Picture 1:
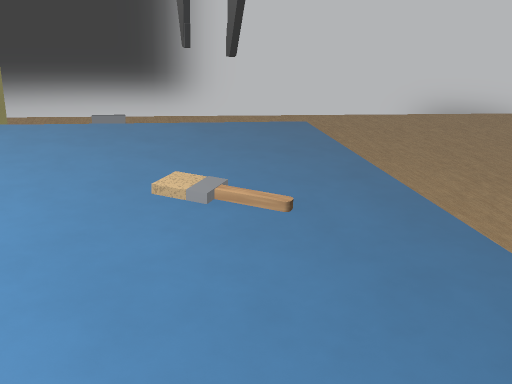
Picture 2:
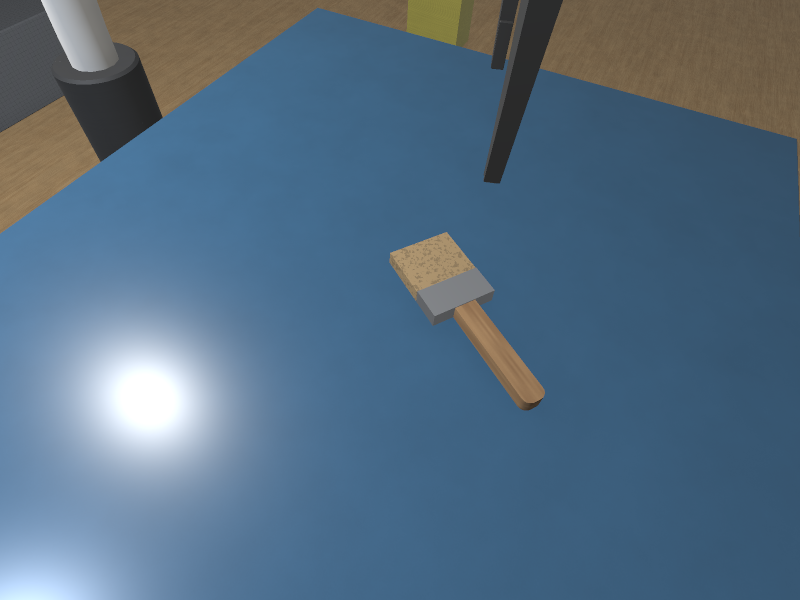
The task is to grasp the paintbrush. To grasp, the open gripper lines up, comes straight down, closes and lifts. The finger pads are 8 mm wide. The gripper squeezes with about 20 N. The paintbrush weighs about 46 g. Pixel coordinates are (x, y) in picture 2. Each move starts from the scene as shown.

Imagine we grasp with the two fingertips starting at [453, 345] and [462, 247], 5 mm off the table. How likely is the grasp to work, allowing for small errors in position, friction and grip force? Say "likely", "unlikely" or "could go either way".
likely

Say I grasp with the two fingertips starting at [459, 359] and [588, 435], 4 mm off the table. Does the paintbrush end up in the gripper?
No

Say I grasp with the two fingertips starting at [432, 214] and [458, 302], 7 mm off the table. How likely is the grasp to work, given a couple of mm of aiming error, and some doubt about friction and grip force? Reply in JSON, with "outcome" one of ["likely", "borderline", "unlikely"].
{"outcome": "unlikely"}

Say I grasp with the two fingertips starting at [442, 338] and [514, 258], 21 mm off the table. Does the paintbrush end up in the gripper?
No.

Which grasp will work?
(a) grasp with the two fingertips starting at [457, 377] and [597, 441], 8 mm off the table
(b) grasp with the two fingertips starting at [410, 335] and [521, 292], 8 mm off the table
(b)
